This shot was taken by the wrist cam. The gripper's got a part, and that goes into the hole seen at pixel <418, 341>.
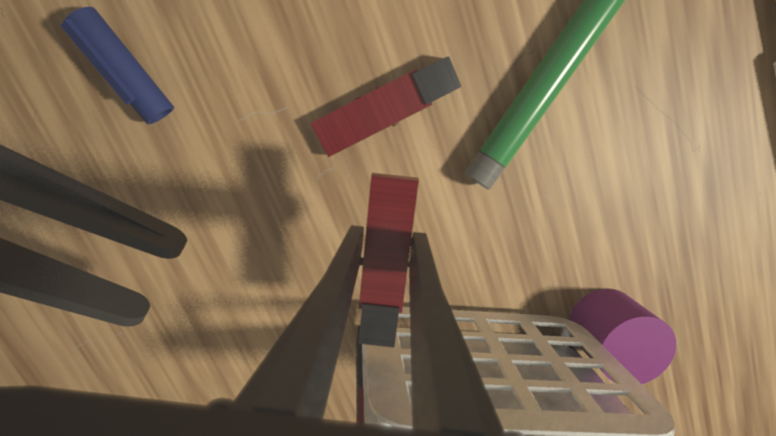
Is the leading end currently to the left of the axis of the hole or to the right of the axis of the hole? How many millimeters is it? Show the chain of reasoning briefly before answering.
Leading end at (377, 339), hole at (418, 341)
Gap along the axis ≈ 7.4 mm
Pushed straight in, it lands at (375, 355)
Its miss has a component of 41.0 px to the left
Scale that way ≈ 2.33 px/mm
Offset = 41.0 / 2.33 = 17.6 mm
Answer: Left, 17.6 mm
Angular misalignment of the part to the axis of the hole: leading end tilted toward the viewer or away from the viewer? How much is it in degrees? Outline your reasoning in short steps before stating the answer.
Leading end at (377, 339)
50 mm back along its center line: (389, 223)
If it were straight, that would be at (389, 222)
The difference has a component of 0.7 px toward the viewer
At about 0.73 px/mm, that's 0.7 / 0.73 = 1.0 mm
Its rear end leans asin(1.0 / 50) = 1° that way, so its leading end points away from the viewer
Answer: Away, 1°
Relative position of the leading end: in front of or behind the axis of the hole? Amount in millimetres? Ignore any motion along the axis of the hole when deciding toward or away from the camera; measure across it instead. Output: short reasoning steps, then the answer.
Leading end at (377, 339), hole at (418, 341)
Gap along the axis ≈ 7.4 mm
Pushed straight in, it lands at (375, 355)
Its miss has a component of 19.9 px toward the viewer
Scale that way ≈ 1.27 px/mm
Offset = 19.9 / 1.27 = 15.7 mm
Answer: In front, 15.7 mm
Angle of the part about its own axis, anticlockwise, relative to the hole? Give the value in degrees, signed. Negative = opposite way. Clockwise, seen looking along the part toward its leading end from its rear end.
-6
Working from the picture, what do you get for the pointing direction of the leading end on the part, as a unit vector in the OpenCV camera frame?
[-0.10, 0.95, 0.28]
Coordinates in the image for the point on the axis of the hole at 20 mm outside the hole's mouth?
(423, 300)
